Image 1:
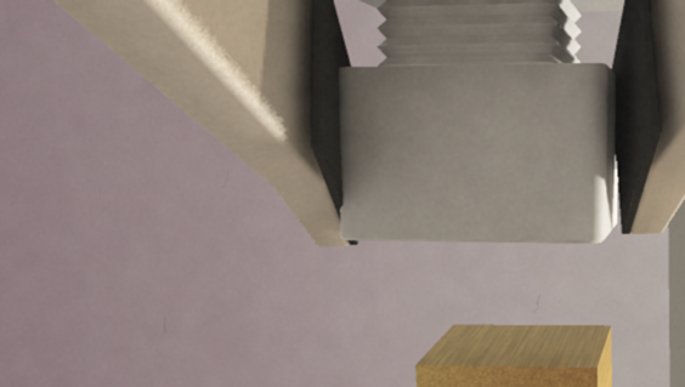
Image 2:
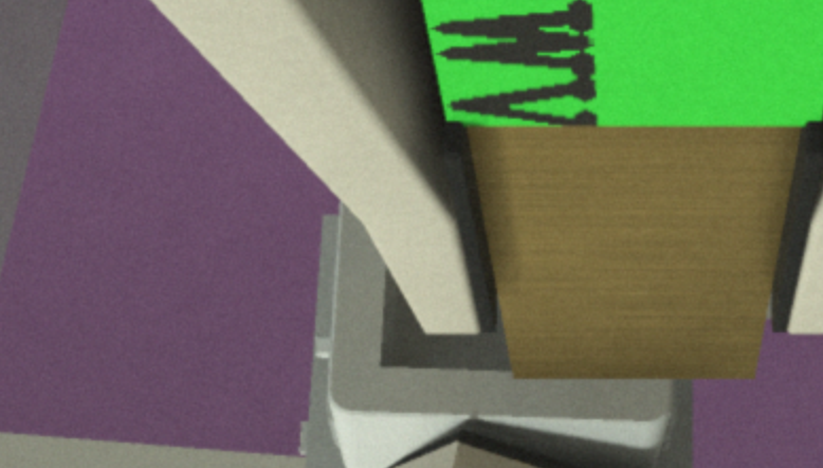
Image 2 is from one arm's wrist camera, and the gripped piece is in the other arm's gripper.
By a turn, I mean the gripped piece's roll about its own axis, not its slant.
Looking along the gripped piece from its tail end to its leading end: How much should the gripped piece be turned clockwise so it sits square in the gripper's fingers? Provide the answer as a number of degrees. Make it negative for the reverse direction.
-10
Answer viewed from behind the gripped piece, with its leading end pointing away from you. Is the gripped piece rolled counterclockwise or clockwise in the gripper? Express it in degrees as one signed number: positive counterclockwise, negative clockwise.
-10
